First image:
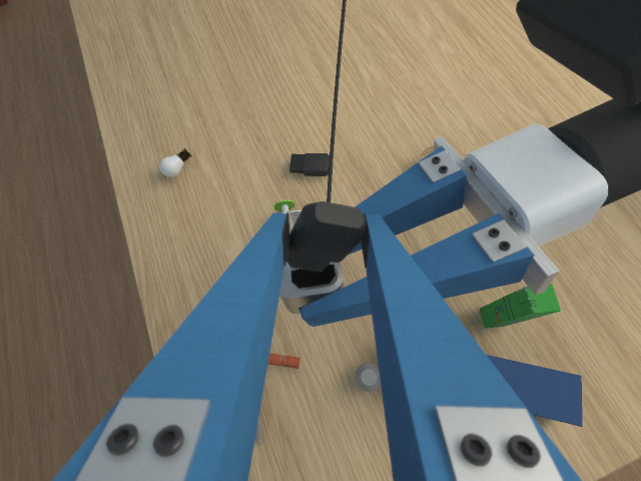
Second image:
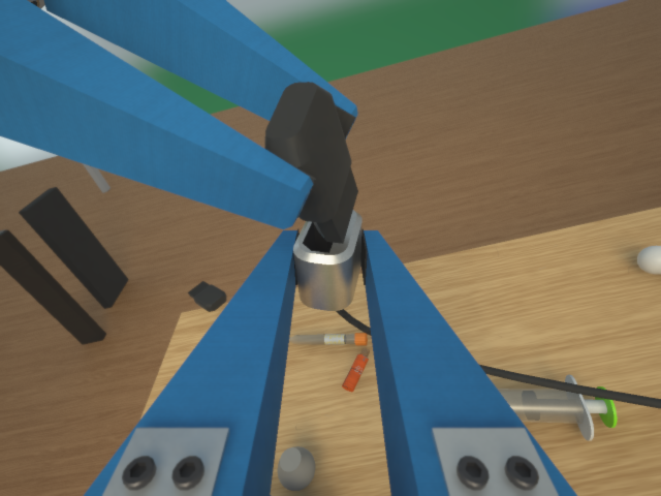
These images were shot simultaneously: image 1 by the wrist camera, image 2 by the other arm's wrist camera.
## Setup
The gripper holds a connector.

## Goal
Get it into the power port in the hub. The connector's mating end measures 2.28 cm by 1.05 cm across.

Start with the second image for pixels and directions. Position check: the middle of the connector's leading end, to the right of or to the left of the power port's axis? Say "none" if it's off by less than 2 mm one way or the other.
right

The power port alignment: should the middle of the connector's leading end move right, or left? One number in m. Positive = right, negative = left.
-0.0062

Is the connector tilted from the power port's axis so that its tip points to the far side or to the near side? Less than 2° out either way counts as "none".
far side

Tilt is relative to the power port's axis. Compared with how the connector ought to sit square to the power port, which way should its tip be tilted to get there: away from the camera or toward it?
Toward it

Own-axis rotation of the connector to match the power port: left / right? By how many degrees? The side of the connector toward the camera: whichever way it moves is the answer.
6° right

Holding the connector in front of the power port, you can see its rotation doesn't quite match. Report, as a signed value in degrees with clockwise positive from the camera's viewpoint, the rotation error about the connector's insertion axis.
+6 degrees

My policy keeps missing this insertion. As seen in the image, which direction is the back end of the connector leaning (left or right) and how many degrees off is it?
Left, 14 degrees

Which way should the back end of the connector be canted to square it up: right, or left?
It should be canted right.
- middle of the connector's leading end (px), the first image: (306, 260)
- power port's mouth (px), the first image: (313, 276)
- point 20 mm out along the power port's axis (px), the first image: (307, 258)
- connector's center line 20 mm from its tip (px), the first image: (318, 245)
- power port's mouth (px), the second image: (322, 232)
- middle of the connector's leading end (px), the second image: (337, 215)
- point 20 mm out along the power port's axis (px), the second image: (319, 185)
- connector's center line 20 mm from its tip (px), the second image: (323, 181)
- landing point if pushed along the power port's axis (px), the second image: (338, 231)
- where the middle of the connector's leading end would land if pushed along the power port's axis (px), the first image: (309, 267)
